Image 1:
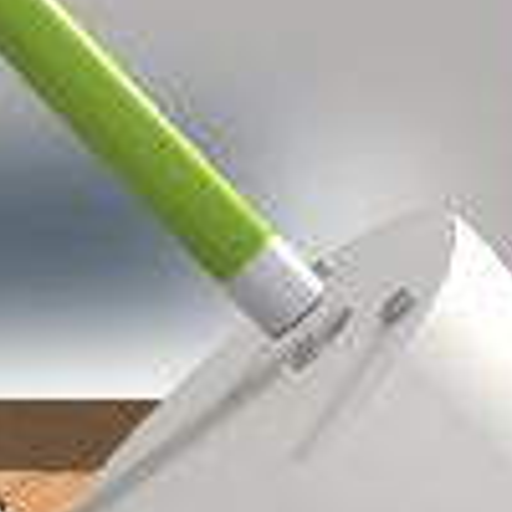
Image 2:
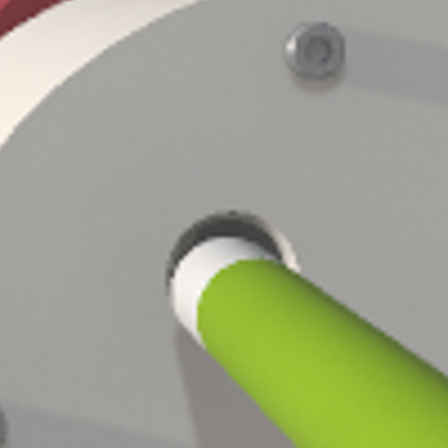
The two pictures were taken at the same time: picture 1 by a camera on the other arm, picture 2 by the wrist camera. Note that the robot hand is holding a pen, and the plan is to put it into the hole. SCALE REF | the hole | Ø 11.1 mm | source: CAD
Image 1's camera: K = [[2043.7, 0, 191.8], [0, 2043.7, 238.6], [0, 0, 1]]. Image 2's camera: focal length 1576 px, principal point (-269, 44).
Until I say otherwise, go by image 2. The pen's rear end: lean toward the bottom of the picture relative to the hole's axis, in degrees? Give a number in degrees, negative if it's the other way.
1

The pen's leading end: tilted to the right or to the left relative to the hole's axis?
right

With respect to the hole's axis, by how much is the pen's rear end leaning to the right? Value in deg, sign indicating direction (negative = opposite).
-3

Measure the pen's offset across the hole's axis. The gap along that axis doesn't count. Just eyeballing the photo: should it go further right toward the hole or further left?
It should go further right.

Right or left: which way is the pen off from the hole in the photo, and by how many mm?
Left, 1.8 mm

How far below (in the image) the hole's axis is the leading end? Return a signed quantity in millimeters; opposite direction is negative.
0.6
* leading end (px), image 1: (300, 315)
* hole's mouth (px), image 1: (317, 341)
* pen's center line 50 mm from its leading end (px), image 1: (52, 54)
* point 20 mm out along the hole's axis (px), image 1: (217, 240)
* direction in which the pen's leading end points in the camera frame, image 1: [0.69, 0.72, 0.11]
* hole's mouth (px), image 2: (231, 276)
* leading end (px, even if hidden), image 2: (225, 290)
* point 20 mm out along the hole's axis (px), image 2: (301, 320)
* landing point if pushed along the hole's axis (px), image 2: (213, 282)
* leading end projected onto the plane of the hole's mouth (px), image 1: (319, 334)

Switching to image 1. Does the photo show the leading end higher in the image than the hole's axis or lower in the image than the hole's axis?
higher

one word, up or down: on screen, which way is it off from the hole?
up
